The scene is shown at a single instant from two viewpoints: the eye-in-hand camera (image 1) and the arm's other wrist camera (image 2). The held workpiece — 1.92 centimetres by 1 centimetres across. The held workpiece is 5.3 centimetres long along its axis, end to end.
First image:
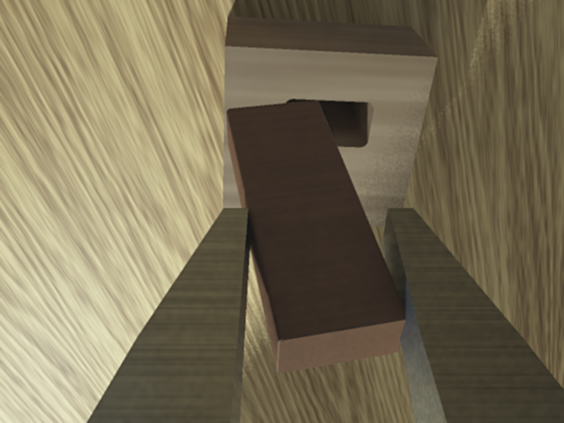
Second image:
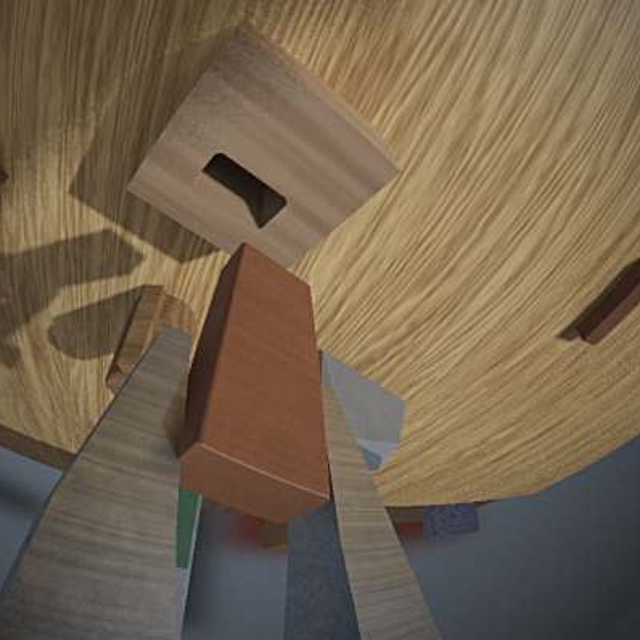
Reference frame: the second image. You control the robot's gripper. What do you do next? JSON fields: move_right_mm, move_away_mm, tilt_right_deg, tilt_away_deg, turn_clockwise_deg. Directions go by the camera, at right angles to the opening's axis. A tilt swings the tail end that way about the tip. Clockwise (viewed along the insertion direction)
{"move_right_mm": -8.4, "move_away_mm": -12.9, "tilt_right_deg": 1, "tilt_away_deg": 16, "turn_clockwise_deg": 4}
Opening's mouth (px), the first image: (327, 123)
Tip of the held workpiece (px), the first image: (272, 123)
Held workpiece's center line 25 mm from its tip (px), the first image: (299, 210)
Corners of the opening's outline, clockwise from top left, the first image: (285, 98), (374, 102), (367, 147), (281, 144)
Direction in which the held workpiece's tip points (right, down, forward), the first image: [-0.20, -0.72, 0.66]
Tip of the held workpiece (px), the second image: (265, 279)
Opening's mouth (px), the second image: (240, 192)
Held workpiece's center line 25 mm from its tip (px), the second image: (259, 349)
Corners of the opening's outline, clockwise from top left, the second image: (218, 149), (290, 201), (259, 231), (189, 185)
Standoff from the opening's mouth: 14.7 mm
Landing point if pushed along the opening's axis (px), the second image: (268, 239)
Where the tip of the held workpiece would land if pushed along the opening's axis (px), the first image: (270, 95)
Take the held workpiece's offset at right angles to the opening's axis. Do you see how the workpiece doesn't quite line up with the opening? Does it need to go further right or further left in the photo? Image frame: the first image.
It needs to go further right.
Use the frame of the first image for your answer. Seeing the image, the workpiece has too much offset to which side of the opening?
The left
